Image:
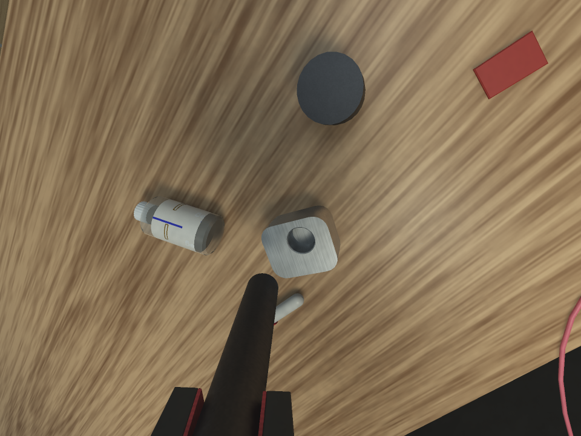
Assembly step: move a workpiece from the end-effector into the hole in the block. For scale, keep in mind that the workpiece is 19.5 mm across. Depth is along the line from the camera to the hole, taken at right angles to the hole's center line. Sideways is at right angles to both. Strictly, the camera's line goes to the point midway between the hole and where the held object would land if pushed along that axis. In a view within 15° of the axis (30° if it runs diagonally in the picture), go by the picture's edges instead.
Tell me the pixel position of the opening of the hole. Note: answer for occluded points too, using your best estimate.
(300,240)

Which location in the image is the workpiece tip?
(262,287)

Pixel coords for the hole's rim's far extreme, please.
(294,251)

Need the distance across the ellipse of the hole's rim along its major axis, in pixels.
28

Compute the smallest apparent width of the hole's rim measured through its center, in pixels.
24

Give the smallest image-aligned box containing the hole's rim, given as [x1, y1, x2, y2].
[287, 227, 314, 253]

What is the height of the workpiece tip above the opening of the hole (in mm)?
42.2

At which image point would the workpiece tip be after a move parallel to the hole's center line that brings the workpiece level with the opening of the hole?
(281,256)

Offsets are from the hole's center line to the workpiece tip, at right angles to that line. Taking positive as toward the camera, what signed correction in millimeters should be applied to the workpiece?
+20.2 mm

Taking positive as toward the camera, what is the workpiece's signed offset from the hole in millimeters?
-20.2 mm

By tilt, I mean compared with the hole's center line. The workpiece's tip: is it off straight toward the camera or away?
Away, by 12°.

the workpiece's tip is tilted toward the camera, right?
no

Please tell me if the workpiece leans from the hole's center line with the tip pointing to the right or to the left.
Left

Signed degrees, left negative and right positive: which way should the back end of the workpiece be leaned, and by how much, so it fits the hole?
-9°
